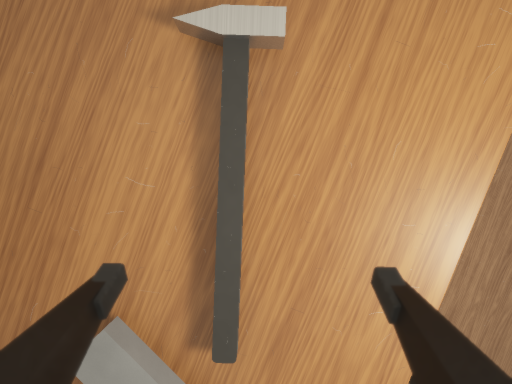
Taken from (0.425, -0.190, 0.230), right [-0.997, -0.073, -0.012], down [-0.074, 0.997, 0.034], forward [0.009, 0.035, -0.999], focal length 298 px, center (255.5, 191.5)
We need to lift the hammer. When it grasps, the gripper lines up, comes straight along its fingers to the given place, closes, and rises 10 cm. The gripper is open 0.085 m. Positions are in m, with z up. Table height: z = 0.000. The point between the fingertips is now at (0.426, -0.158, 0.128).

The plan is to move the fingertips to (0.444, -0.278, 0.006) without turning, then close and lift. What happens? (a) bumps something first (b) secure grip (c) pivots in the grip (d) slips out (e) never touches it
b
